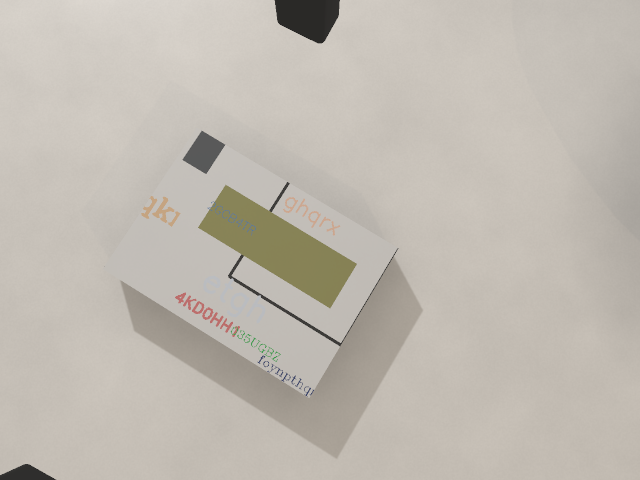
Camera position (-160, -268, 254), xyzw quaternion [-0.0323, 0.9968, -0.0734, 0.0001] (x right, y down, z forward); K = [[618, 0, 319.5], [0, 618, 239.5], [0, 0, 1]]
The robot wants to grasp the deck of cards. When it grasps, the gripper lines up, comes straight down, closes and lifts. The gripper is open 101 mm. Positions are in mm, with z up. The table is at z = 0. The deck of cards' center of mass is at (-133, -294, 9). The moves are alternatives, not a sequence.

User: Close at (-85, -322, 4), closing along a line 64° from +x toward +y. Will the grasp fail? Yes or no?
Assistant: Yes

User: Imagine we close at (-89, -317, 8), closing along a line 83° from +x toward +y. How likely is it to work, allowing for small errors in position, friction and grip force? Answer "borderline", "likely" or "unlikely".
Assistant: unlikely

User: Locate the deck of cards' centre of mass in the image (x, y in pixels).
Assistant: (253, 261)

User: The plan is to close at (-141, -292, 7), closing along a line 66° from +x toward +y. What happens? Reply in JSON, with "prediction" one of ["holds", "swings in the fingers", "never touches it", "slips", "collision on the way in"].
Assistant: {"prediction": "holds"}

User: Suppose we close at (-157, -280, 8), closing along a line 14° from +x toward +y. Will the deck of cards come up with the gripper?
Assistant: No

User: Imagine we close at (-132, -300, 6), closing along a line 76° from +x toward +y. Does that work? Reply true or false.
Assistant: true

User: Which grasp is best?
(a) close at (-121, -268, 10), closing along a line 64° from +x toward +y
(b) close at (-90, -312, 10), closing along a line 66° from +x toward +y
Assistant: (b)

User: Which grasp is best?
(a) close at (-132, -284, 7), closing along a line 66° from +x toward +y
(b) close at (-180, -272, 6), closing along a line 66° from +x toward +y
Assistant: (a)

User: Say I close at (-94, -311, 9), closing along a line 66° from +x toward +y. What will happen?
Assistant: It's held firmly, and lifts cleanly.

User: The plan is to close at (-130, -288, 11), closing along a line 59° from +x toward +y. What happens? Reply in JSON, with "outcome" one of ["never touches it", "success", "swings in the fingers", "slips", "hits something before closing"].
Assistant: {"outcome": "success"}
